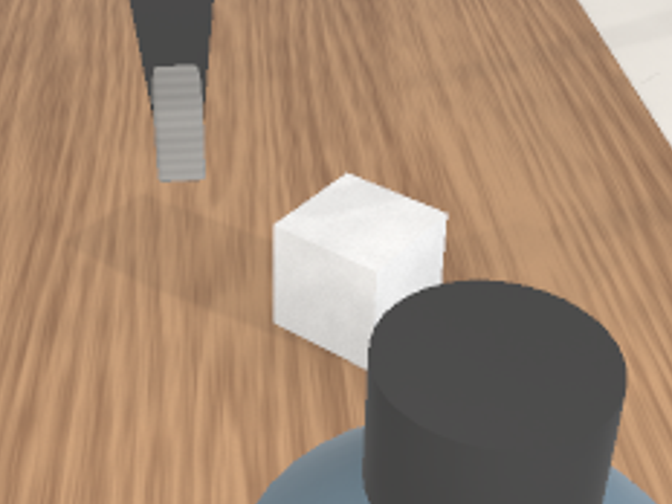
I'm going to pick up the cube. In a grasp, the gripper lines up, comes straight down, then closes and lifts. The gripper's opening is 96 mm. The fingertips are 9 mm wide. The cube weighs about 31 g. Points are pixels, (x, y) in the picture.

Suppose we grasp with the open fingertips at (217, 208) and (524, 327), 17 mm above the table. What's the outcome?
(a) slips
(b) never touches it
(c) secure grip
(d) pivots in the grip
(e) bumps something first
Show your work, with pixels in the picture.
Way in: clear.
The fingers overlap it by 15 mm from their tips.
Width at the pads: 32 mm
Once gripped, the pads press on it about 5° from head-on.
Weight: about 31 g
Center of mass: (358, 269), 1 mm horizontally from the middle of where it's gripped
The pads can hold that.
Answer: c
